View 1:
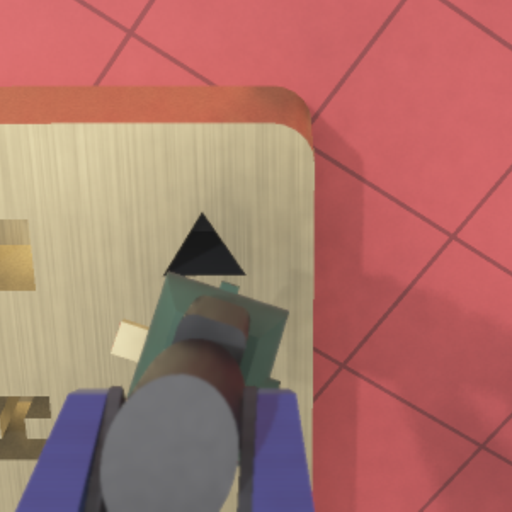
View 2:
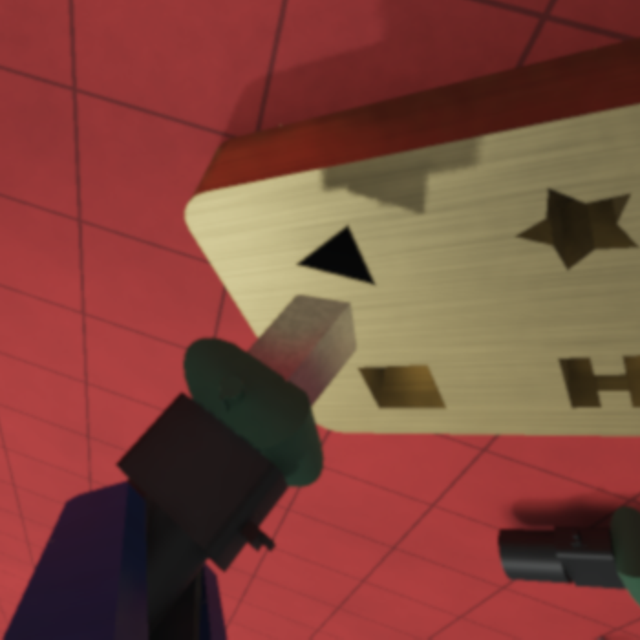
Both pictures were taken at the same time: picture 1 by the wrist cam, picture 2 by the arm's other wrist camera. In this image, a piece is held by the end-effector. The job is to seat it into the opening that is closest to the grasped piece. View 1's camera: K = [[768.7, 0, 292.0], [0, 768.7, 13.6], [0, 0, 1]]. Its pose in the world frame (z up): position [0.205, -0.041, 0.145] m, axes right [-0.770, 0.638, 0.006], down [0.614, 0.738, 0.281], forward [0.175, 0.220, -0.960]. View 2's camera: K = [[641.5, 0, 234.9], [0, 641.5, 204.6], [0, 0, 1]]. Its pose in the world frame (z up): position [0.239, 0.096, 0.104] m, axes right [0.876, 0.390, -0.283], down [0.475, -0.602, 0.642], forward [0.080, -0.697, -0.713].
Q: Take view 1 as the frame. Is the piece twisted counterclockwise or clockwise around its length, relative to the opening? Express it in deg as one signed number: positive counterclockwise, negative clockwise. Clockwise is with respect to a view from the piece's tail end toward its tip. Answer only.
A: -18
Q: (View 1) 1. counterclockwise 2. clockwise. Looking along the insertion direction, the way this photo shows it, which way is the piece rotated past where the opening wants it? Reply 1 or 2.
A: 2
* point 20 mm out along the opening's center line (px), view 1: x=191, y=325
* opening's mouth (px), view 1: x=203, y=254
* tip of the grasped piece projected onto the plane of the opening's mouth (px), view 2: x=351, y=241
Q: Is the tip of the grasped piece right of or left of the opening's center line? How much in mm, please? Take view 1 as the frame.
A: 4.5 mm right
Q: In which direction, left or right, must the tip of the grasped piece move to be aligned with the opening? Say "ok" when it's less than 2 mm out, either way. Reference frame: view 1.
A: left
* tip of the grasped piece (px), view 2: x=335, y=314
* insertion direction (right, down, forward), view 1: [-0.01, -0.28, 0.96]
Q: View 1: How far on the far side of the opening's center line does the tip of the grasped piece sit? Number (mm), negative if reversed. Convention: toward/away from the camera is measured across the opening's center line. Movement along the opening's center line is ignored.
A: 3.2
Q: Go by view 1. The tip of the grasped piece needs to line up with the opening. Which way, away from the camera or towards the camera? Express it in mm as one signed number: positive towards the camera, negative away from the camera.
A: 3.2
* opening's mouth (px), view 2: x=339, y=259
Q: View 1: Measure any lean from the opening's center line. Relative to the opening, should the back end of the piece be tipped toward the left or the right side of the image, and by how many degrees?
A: Toward the right side, 4 degrees
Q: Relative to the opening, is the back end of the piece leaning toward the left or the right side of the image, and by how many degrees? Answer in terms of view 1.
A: Toward the left side, 4 degrees
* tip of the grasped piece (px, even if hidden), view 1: x=217, y=335
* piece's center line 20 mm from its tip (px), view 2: x=257, y=408
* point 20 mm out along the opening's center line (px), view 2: x=319, y=343
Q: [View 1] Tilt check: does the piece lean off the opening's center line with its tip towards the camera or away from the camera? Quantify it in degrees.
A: 27 degrees away
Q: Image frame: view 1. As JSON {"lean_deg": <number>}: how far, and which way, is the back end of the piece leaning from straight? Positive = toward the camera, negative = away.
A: {"lean_deg": 27}
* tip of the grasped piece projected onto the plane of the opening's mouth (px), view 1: x=225, y=272
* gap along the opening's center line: 17.5 mm
